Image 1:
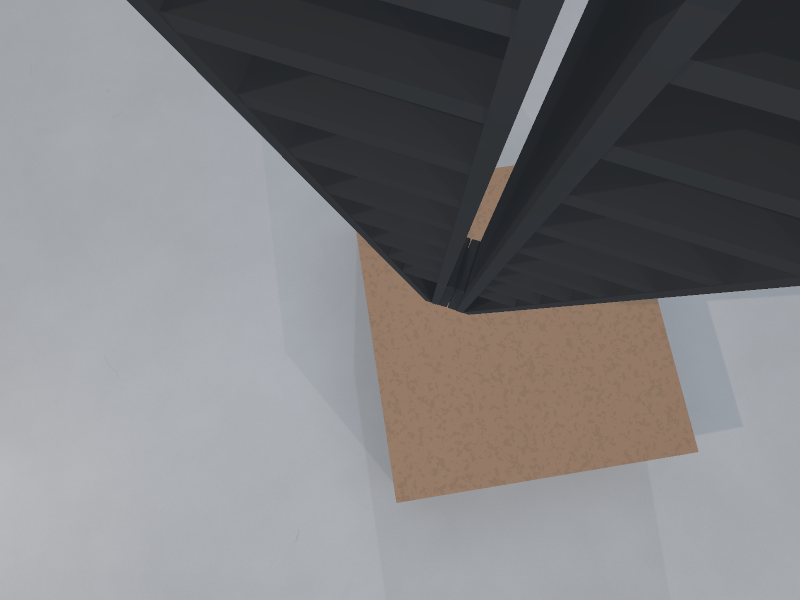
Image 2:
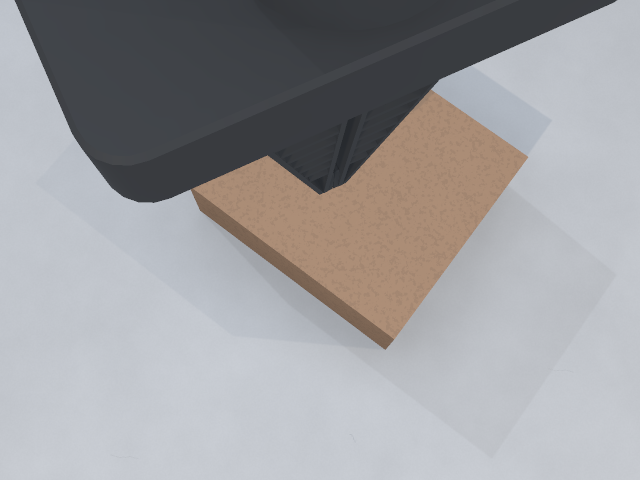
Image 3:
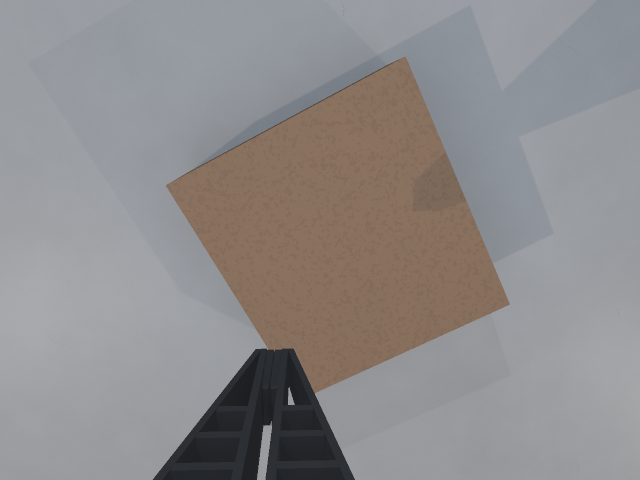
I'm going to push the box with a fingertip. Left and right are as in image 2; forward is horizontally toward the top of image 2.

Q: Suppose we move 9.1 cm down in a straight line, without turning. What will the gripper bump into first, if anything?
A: The box
